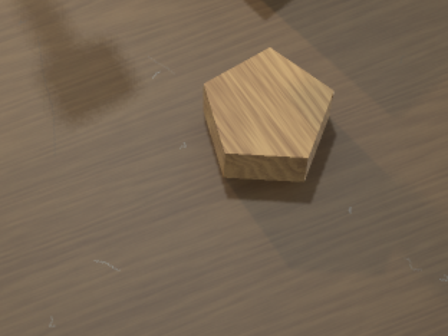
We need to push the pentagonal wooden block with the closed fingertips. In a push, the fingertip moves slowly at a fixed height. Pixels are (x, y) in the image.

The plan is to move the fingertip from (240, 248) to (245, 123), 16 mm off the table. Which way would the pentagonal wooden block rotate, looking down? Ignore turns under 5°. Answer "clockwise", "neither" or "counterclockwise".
clockwise
